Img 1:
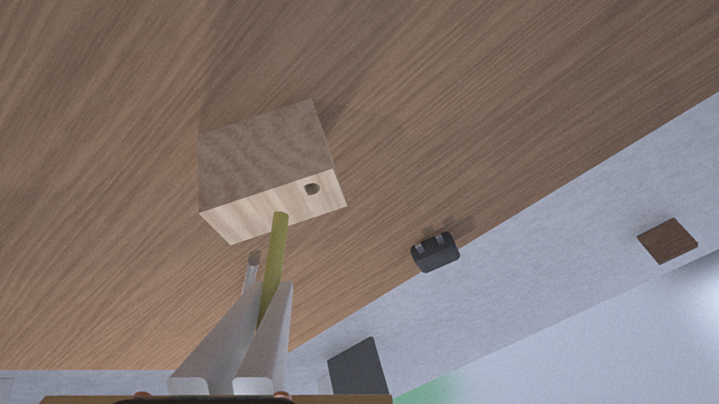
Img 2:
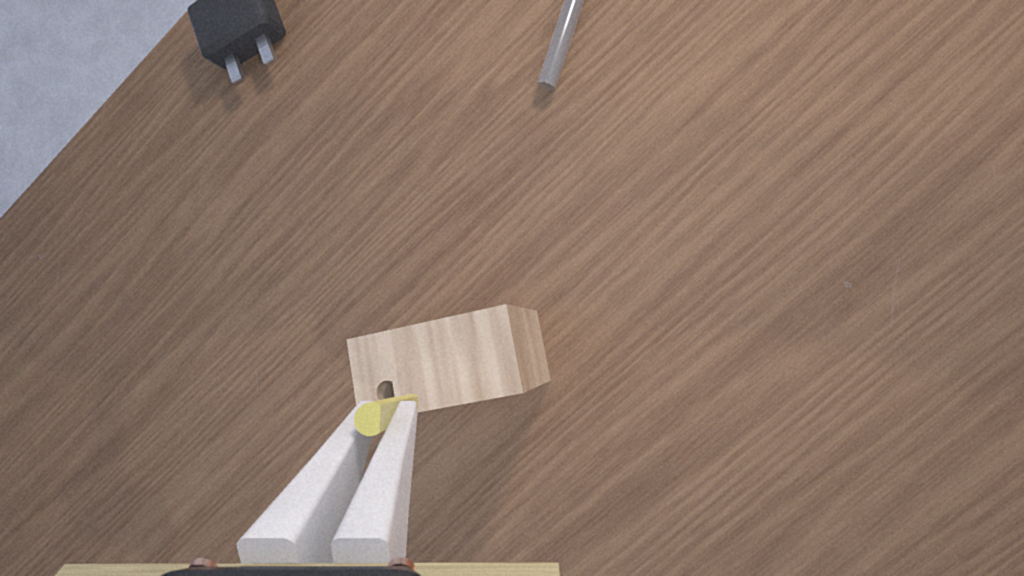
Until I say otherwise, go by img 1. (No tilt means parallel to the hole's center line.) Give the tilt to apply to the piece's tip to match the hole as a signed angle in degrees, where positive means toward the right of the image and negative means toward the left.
-15°
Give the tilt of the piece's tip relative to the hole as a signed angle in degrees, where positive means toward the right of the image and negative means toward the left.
+15°
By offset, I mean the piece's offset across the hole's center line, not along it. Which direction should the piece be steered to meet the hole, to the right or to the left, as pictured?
It should be steered to the right.
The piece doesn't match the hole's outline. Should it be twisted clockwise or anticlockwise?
anticlockwise
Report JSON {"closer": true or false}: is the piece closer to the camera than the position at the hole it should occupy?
{"closer": true}
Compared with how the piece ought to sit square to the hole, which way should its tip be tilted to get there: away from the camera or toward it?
Away from the camera
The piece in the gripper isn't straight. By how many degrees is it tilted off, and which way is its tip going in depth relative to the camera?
4°, tip toward the camera
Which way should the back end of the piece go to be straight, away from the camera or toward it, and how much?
Toward the camera, 4 degrees.
